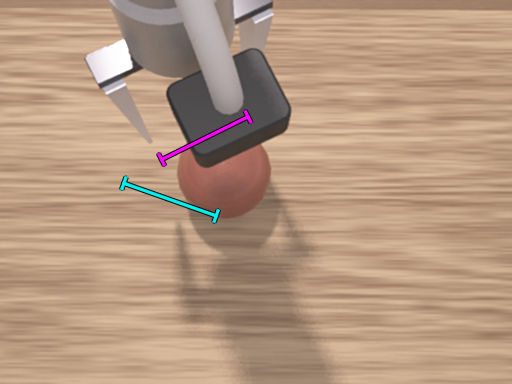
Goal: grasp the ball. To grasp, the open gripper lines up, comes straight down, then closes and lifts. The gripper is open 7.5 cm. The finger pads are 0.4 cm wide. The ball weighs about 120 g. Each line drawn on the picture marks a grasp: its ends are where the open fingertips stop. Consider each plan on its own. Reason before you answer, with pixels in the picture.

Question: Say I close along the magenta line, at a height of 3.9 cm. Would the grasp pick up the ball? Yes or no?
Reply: Open fingertips: [161, 159] and [248, 116]
Way in: clear.
The fingers overlap it by 1.9 cm from their tips.
They meet a corner or a slope.
That's too steep for friction to hold.
Answer: No

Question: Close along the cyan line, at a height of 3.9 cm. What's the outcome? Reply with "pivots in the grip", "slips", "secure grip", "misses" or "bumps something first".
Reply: Open fingertips: [123, 183] and [216, 215]
Way in: a finger hits the ball at [216, 210].
Answer: bumps something first
